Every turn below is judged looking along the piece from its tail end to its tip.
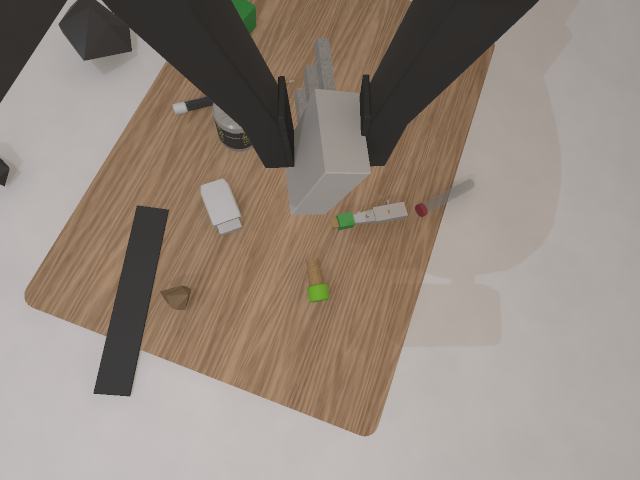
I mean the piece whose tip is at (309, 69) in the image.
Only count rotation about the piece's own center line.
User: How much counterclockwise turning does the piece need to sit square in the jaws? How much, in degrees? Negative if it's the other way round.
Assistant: 19
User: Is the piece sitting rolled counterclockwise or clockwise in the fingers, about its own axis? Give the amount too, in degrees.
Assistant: Clockwise, 19 degrees
